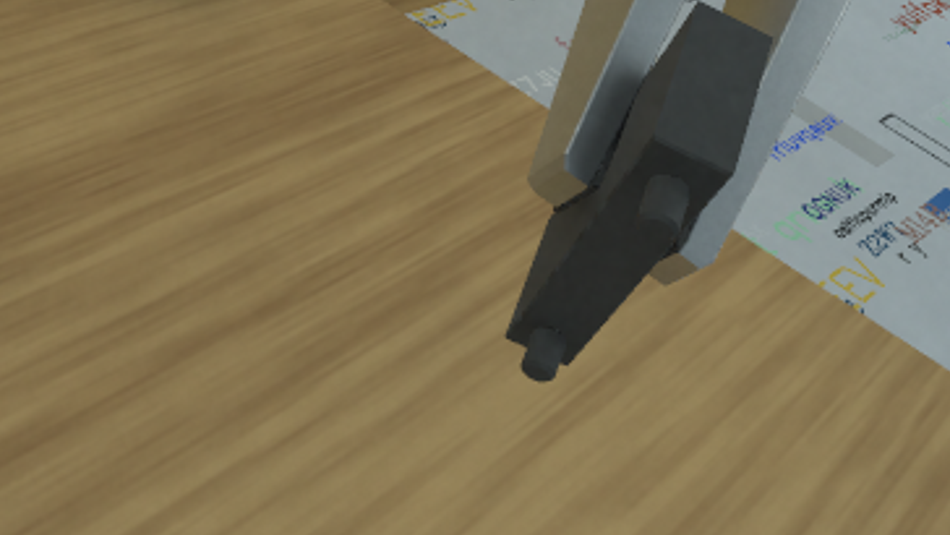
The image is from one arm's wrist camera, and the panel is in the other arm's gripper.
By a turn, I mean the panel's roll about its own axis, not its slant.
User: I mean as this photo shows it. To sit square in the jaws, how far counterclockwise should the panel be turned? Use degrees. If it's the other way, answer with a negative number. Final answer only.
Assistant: -14

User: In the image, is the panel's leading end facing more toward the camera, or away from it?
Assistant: Toward

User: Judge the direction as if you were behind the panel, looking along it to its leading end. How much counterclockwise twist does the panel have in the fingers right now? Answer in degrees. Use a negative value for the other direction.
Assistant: -14
